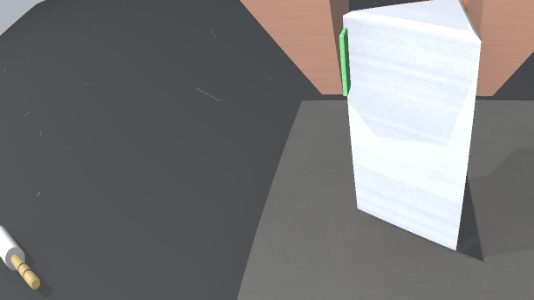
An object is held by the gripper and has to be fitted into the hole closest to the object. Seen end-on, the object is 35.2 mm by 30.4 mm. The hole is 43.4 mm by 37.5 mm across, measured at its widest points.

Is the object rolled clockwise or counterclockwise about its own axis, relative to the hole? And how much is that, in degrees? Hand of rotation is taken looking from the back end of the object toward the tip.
Clockwise, 1 degree
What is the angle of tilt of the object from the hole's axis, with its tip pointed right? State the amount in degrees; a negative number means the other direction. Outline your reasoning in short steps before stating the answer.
Tip at [419, 211]
50 mm back along its center line: [425, 69]
If it were straight, that would be at [425, 74]
The difference has a component of 1.1 px left
At about 4.0 px/mm, that's 1.1 / 4.0 = 0.3 mm
Its back end leans asin(0.3 / 50) = 0° that way
Answer: 0
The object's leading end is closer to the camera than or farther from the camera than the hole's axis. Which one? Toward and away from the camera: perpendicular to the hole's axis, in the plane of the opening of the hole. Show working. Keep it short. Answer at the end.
Tip at [419, 211], hole at [438, 208]
Gap along the axis ≈ 2.6 mm
Pushed straight in, it lands at [419, 217]
Its miss has a component of 9.4 px closer to the camera
Scale that way ≈ 2.21 px/mm
Offset = 9.4 / 2.21 = 4.3 mm
Answer: Closer
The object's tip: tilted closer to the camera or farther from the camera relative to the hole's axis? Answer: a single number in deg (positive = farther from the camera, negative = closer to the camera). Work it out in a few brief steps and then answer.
Tip at [419, 211]
50 mm back along its center line: [425, 69]
If it were straight, that would be at [425, 74]
The difference has a component of 5.3 px farther from the camera
At about 1.84 px/mm, that's 5.3 / 1.84 = 2.9 mm
Its back end leans asin(2.9 / 50) = 3° that way, so its tip points closer to the camera
Answer: -3
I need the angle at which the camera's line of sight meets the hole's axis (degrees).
42 degrees
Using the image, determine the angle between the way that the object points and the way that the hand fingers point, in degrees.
0 degrees
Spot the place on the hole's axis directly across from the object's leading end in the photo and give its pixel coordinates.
[439, 203]
